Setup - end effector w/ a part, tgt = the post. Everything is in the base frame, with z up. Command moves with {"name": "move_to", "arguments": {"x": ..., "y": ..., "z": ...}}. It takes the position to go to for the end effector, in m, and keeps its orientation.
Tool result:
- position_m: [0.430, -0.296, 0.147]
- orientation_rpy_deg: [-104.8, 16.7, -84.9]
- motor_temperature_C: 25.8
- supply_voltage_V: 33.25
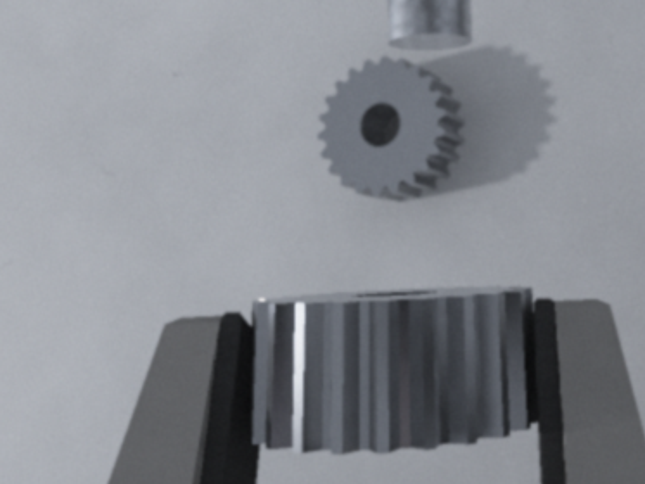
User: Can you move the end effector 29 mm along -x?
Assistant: {"name": "move_to", "arguments": {"x": 0.401, "y": -0.296, "z": 0.147}}
